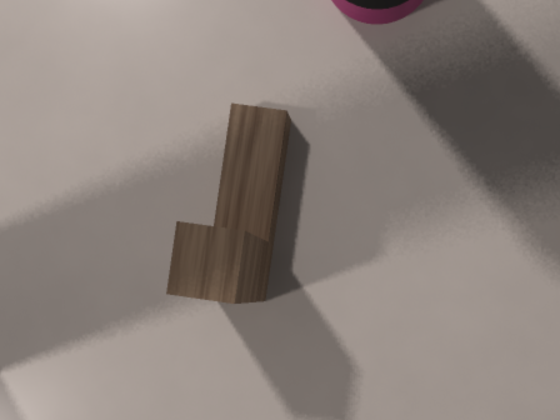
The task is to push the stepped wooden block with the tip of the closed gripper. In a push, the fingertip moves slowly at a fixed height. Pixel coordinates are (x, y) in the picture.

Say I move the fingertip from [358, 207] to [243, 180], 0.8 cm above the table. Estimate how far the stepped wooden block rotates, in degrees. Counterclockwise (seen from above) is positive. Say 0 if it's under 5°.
33

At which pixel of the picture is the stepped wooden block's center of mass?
[235, 234]

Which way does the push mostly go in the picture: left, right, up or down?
left
